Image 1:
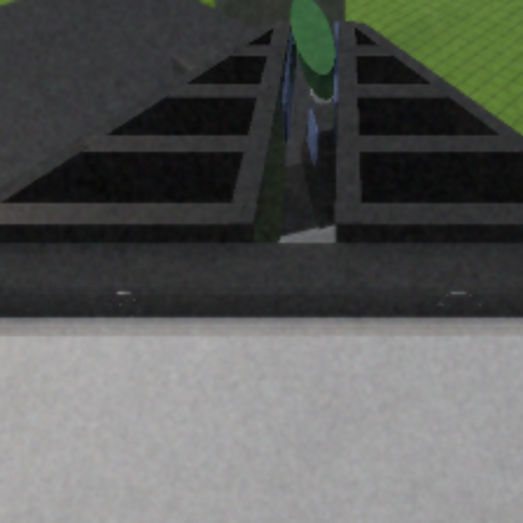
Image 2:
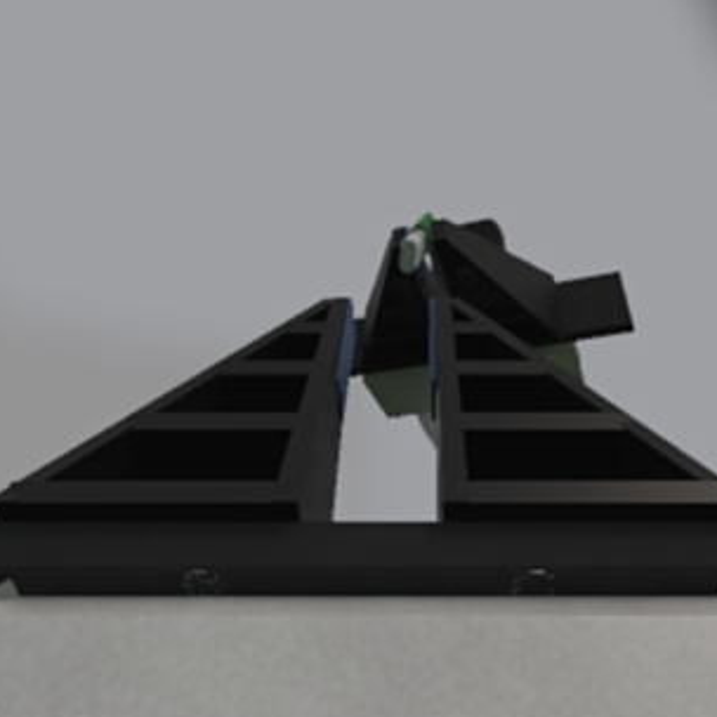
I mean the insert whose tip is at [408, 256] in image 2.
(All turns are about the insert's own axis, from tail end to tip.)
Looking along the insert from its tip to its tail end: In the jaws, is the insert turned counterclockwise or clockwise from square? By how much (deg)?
19° clockwise
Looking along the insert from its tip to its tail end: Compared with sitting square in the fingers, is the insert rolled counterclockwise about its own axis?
No
